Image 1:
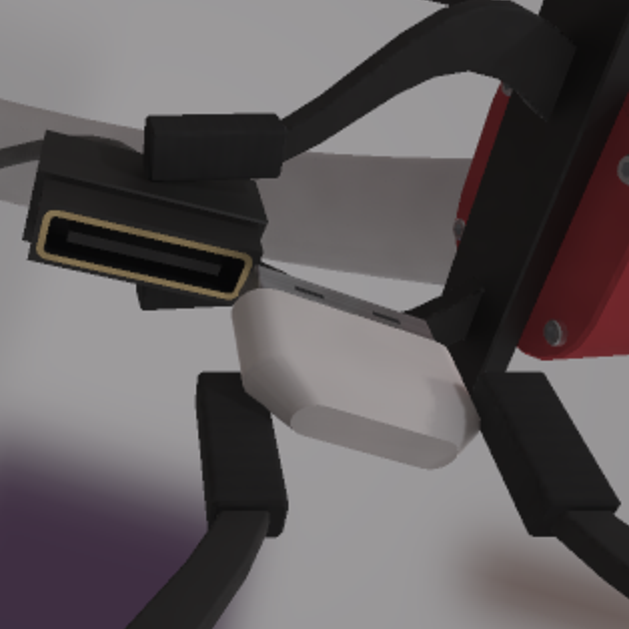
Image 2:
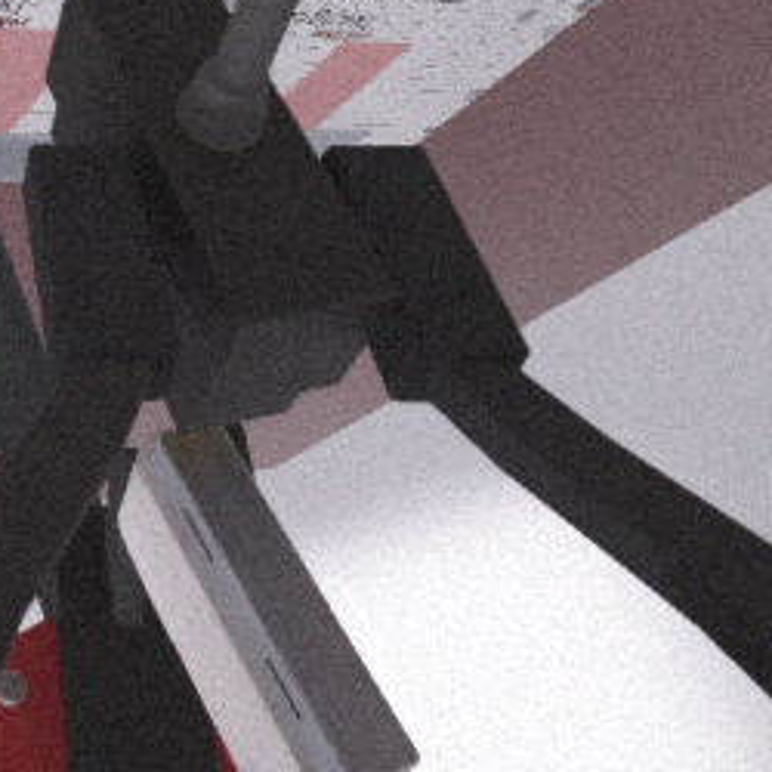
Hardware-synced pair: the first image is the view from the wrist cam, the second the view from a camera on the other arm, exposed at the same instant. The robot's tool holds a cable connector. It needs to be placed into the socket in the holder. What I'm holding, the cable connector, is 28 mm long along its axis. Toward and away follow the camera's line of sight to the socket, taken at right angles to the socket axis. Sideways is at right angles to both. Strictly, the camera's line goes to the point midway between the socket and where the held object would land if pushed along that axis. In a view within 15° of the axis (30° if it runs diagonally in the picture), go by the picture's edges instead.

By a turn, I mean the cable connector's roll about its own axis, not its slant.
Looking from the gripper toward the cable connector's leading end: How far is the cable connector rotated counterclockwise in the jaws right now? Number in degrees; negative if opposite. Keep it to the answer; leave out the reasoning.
-21

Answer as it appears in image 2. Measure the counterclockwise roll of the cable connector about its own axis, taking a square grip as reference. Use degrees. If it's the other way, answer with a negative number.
21

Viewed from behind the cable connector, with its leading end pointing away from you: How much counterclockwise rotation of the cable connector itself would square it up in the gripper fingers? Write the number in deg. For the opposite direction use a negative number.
21

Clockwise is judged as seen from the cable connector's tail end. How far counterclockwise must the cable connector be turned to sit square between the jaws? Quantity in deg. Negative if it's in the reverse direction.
21
